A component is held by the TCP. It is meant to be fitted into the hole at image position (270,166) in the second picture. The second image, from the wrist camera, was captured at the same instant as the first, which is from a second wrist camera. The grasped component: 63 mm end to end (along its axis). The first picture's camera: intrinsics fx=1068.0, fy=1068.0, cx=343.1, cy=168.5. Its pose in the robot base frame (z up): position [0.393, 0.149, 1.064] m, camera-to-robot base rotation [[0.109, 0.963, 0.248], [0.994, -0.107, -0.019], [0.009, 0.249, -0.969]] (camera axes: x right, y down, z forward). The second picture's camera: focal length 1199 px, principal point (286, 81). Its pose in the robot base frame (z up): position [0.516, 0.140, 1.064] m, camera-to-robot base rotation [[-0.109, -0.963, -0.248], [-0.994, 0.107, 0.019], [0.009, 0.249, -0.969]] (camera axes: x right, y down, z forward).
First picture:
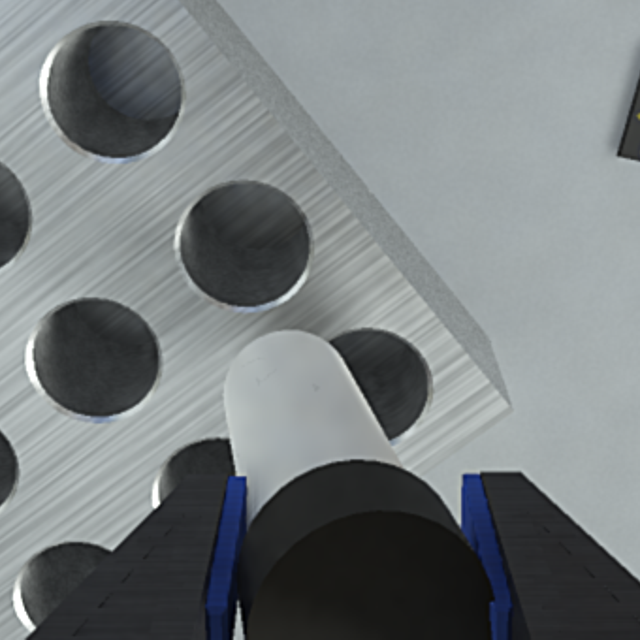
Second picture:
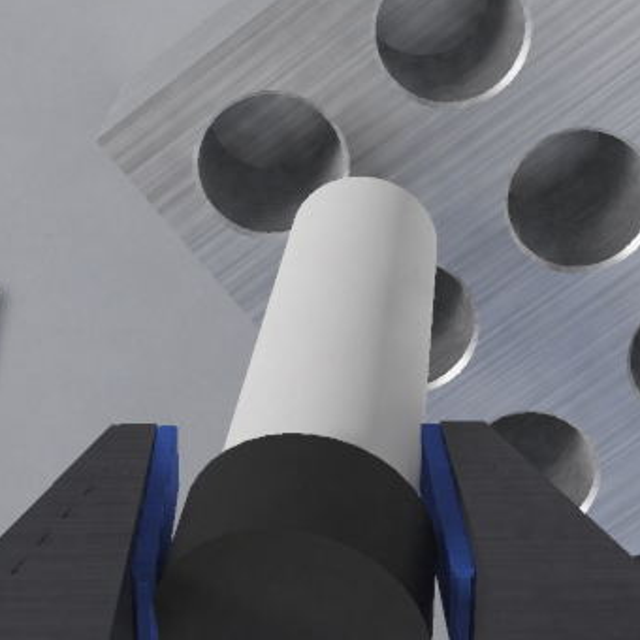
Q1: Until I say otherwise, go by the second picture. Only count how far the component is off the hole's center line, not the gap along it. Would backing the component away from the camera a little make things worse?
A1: Yes
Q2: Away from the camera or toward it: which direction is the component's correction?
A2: Toward the camera.
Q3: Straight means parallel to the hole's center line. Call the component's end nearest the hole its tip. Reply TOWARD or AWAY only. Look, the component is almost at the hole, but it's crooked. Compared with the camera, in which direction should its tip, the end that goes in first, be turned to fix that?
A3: AWAY
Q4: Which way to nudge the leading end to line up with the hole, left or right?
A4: left
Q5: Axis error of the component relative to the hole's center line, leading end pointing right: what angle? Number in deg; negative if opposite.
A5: 10
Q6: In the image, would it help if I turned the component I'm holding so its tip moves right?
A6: No
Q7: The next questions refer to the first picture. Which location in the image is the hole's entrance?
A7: (366, 390)
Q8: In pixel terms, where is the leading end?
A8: (286, 389)
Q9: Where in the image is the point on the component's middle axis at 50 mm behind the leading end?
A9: (347, 559)
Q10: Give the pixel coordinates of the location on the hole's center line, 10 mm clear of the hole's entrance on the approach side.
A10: (368, 421)
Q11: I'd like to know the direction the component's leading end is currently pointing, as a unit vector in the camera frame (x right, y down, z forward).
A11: [-0.17, -0.12, 0.98]
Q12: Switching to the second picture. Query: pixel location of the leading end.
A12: (364, 238)
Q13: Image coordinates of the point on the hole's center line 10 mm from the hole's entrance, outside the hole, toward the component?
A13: (270, 191)
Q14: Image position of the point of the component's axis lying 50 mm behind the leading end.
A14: (310, 522)
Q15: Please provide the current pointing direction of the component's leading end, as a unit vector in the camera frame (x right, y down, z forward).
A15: [0.15, -0.36, 0.92]
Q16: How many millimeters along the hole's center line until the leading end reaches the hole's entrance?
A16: 11.2 mm
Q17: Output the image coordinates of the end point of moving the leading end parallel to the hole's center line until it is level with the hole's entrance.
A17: (358, 206)
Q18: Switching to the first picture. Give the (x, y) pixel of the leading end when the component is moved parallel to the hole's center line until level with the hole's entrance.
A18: (289, 356)
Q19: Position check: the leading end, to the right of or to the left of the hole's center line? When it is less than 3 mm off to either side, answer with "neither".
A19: left
